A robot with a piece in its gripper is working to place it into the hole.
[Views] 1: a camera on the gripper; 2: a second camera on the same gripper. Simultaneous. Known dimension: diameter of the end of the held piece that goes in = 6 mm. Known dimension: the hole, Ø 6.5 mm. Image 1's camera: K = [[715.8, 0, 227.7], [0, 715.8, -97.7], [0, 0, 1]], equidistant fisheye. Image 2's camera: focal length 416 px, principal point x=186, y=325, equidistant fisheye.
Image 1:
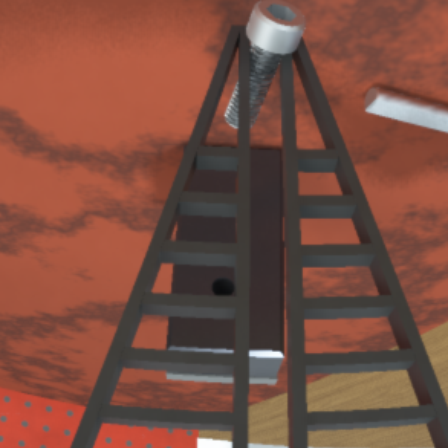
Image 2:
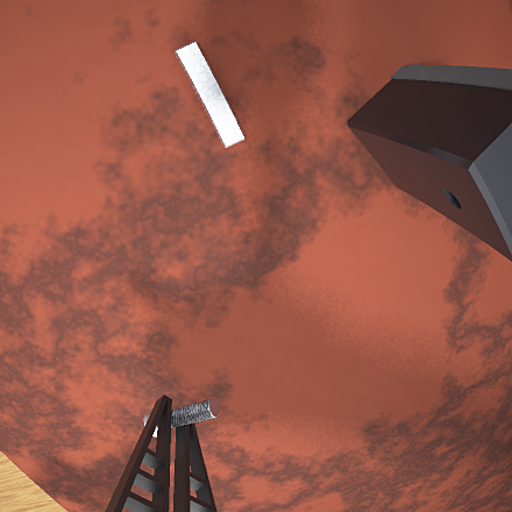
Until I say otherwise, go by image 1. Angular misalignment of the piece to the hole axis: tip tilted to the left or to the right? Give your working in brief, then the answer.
Tip at x=239, y=119
20 mm back along its center line: x=273, y=33
If it were straight, that would be at x=245, y=50
The difference has a component of 27.1 px to the right
At about 5.99 px/mm, that's 27.1 / 5.99 = 4.5 mm
Its back end leans asin(4.5 / 20) = 13° that way, so its tip points to the left
Answer: Left

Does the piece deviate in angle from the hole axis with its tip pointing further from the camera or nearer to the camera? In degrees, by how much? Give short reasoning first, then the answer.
If it were straight, the piece would be seen about 35° from end-on
It's seen about 52° from end-on
Its back end leans 52 - 35 = 17° further from the camera, so its tip points nearer to the camera
Answer: Nearer, 17 degrees
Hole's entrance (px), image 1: x=223, y=287
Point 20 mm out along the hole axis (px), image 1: x=225, y=261
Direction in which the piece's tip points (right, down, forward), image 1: [-0.28, 0.88, 0.37]
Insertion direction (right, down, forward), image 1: [-0.04, 0.78, 0.62]
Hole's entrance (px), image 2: x=452, y=198
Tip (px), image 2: x=214, y=407
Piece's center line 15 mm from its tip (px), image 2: x=174, y=417
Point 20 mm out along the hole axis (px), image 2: x=399, y=249
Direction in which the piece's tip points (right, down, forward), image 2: [0.80, -0.32, -0.50]
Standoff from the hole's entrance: 88.6 mm
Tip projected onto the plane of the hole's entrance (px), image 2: x=453, y=199
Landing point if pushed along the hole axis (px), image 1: x=223, y=289
